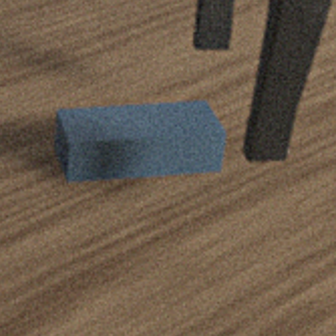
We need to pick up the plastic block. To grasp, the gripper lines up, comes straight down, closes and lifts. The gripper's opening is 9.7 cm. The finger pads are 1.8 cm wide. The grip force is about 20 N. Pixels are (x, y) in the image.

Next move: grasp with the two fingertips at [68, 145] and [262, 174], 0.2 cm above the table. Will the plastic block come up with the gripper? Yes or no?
No
